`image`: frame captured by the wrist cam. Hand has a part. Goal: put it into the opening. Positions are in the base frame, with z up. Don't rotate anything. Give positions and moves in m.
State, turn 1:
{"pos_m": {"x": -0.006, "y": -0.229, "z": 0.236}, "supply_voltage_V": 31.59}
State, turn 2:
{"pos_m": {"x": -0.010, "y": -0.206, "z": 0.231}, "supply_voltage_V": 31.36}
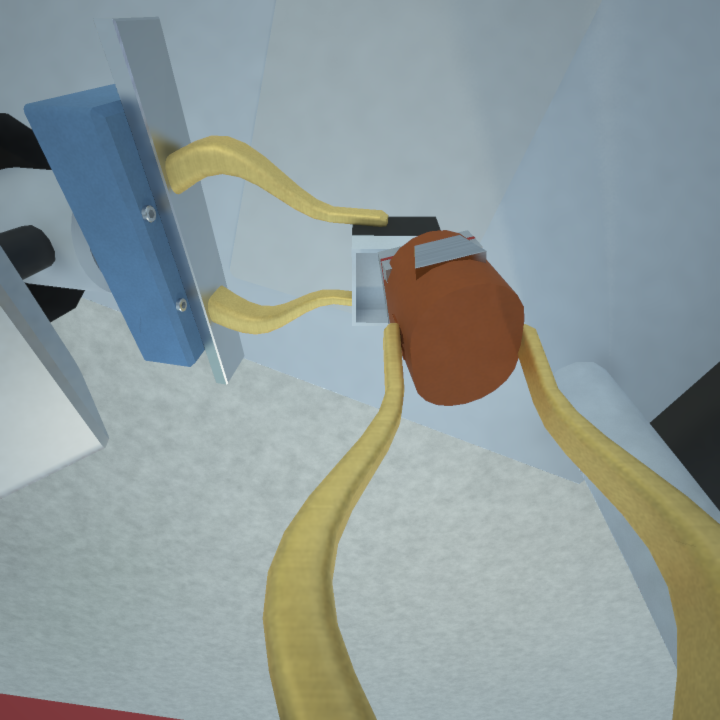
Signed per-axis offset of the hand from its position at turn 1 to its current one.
{"x": -0.004, "y": 0.023, "z": -0.005}
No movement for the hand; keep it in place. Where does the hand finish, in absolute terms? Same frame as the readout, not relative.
{"x": -0.010, "y": -0.206, "z": 0.231}
